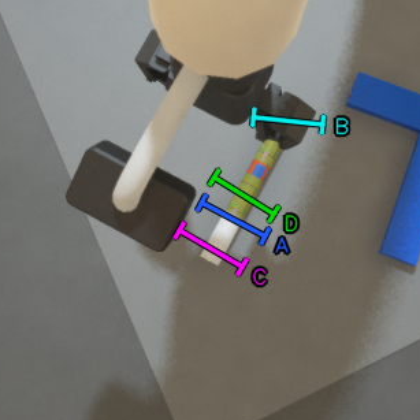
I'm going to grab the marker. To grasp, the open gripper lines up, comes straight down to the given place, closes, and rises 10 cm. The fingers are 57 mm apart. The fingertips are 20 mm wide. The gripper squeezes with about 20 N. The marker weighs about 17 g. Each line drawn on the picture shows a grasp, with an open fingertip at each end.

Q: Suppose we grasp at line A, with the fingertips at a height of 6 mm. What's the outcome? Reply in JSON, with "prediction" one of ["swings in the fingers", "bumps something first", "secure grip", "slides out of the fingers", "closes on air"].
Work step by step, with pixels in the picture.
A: Open fingertips: (201, 202) and (265, 236)
Way in: clear.
The fingers overlap it by 11 mm from their tips.
Width at the pads: 15 mm
Once gripped, the pads press on it head-on.
Weight: about 17 g
Center of mass: (251, 183), 31 mm horizontally from the middle of where it's gripped
The pads can hold that.
Answer: {"prediction": "secure grip"}
